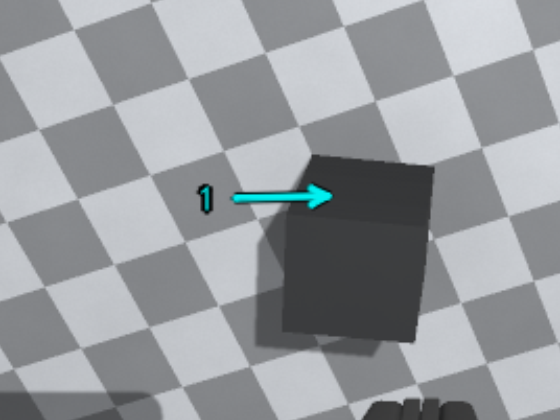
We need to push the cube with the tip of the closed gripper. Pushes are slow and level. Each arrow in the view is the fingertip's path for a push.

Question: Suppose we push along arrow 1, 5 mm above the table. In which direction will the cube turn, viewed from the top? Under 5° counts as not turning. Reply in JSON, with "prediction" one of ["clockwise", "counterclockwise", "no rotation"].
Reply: {"prediction": "clockwise"}
